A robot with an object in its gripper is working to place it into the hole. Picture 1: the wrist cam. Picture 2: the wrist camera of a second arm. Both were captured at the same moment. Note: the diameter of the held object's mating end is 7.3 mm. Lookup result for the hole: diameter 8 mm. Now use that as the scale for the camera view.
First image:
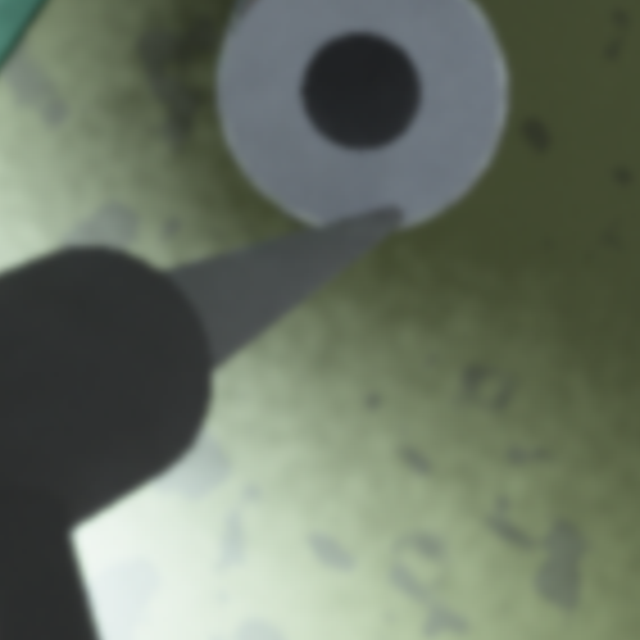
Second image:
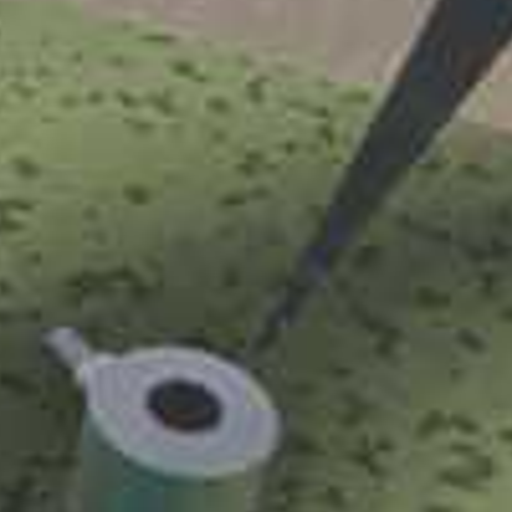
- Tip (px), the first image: (393, 216)
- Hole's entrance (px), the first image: (360, 91)
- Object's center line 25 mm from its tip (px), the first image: (279, 274)
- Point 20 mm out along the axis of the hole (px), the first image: (369, 117)
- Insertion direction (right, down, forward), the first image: [0.16, 0.01, 0.99]
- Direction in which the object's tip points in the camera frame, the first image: [0.44, -0.02, 0.90]
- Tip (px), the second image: (258, 350)
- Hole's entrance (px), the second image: (184, 406)
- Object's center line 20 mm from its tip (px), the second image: (339, 226)
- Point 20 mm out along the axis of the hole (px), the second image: (227, 241)
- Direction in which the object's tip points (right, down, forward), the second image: [-0.23, 0.50, 0.84]
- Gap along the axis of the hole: 4.6 mm
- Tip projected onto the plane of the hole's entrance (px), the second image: (248, 385)
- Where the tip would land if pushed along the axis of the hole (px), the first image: (390, 208)
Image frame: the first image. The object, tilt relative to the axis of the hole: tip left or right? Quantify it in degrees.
17 degrees right
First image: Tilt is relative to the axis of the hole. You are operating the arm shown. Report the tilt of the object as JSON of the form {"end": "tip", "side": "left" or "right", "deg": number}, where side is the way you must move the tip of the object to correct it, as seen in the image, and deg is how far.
{"end": "tip", "side": "left", "deg": 17}
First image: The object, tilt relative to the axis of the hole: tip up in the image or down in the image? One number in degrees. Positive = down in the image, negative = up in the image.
-1
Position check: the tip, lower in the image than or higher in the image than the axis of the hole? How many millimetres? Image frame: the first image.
7.8 mm lower
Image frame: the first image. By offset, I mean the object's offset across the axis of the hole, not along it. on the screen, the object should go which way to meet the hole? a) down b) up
b
